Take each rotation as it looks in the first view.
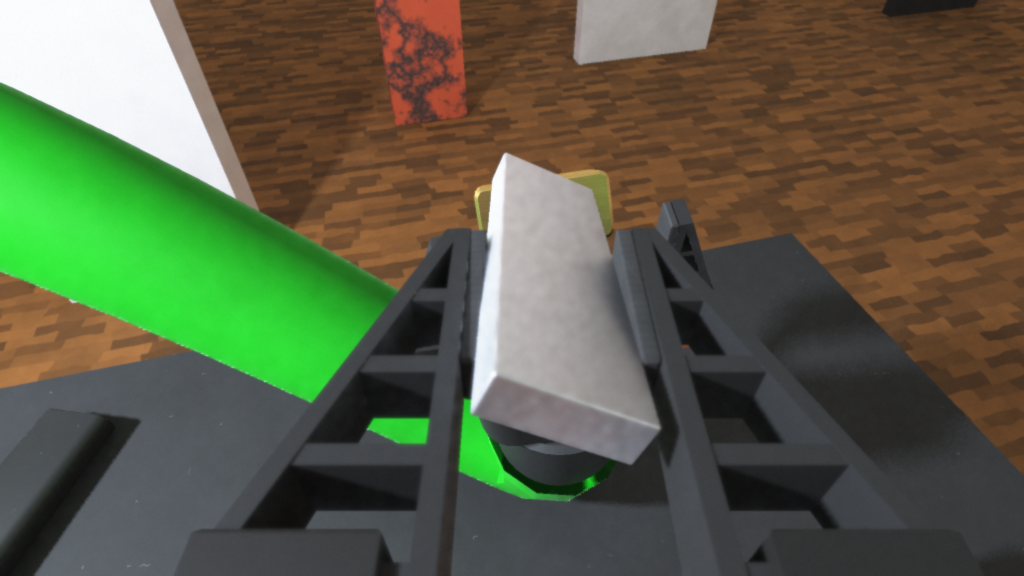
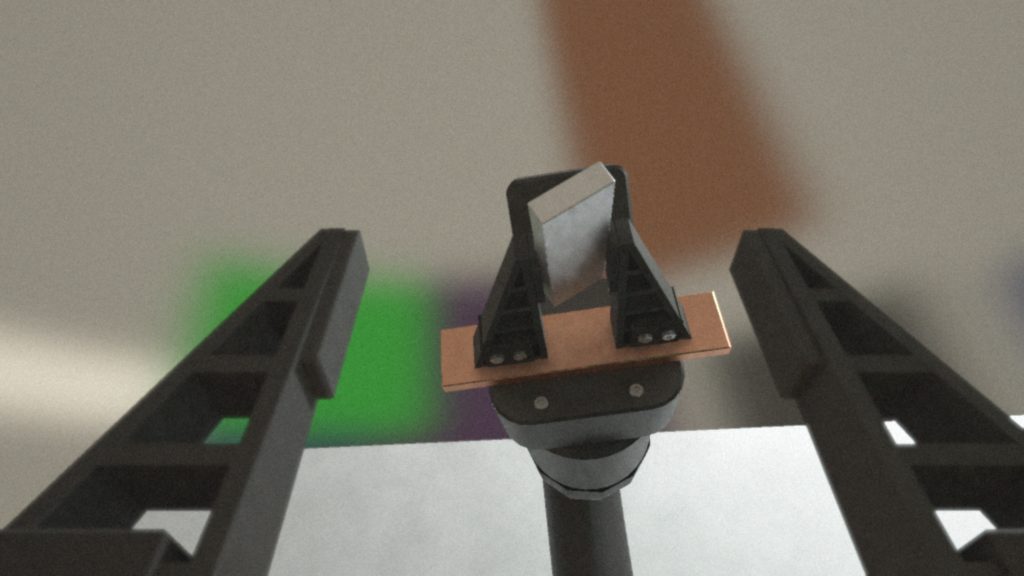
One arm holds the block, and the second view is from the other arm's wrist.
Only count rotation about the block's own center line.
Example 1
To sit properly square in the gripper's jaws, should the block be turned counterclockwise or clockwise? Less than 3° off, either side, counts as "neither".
Counterclockwise
